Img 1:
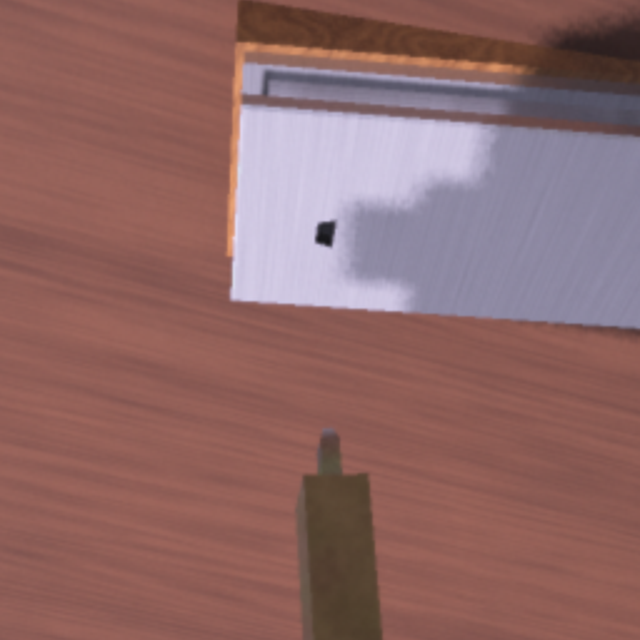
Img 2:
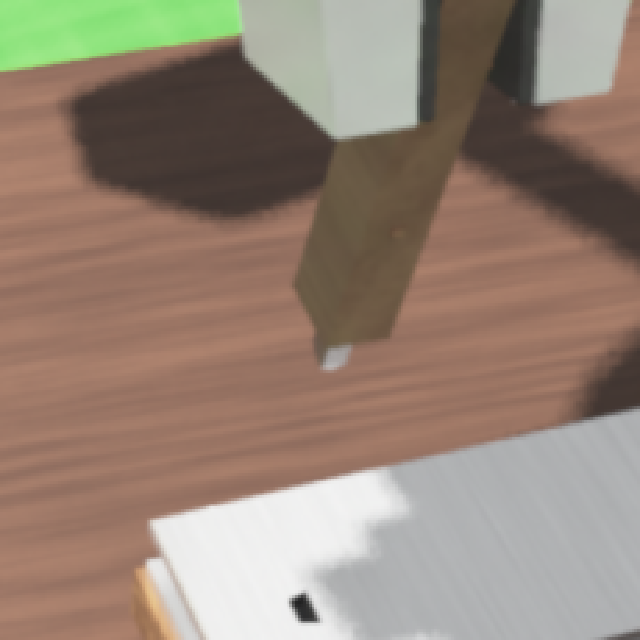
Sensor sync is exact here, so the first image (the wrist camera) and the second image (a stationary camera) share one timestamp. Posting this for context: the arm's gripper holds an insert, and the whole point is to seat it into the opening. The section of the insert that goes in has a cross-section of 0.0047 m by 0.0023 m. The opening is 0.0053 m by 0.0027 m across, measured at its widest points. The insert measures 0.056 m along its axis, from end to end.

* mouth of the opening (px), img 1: (325, 233)
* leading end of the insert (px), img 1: (326, 432)
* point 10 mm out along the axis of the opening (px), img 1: (325, 286)
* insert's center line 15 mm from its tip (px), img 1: (334, 543)
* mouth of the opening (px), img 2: (303, 609)
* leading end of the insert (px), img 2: (323, 362)
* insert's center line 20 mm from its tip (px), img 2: (366, 235)
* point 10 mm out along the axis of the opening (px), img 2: (313, 556)
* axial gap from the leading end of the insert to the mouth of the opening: 38.2 mm
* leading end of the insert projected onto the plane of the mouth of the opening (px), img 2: (285, 582)
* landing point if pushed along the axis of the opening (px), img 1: (325, 207)
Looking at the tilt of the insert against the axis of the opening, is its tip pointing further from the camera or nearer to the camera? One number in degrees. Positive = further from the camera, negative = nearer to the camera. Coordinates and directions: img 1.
-6
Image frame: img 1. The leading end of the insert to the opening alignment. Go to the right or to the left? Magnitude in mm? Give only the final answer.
left, 0.1 mm
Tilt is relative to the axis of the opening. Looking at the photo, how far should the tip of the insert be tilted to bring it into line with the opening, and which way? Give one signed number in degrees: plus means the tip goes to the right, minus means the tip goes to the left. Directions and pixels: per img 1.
3°
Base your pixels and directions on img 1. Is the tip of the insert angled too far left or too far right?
Too far left
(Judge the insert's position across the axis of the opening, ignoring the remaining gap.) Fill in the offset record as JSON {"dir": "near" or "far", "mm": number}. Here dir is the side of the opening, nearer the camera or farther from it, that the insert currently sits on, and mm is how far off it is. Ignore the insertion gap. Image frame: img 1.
{"dir": "near", "mm": 4.6}
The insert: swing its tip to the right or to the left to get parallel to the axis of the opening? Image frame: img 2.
right
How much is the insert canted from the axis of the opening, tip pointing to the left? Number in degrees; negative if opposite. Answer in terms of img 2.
+6
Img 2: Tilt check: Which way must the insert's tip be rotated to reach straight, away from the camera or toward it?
The tip must be rotated 3° toward the camera.
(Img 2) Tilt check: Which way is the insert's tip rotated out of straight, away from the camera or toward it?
The tip is rotated 3° away from the camera.
